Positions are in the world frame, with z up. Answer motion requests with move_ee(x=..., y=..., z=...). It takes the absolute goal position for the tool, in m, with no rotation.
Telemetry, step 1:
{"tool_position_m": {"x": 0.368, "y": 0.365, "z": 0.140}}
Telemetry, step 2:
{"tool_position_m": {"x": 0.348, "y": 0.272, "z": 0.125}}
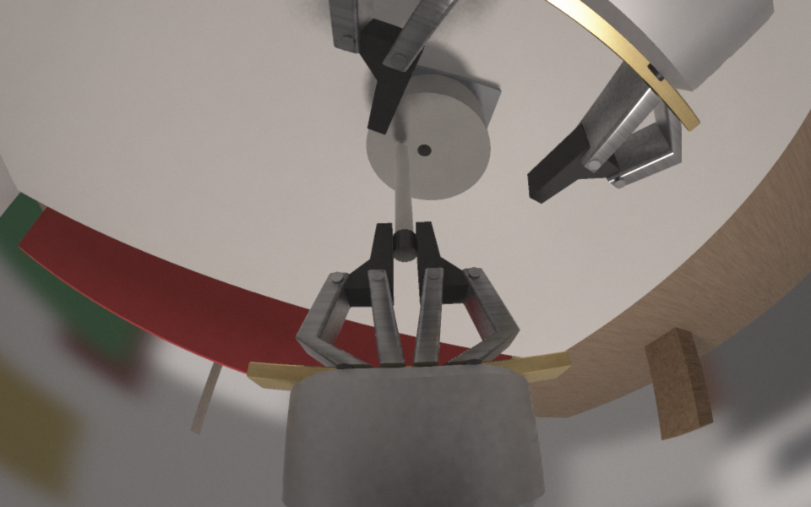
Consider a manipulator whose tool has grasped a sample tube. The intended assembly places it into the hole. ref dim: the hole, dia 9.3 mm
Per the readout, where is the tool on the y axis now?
0.272
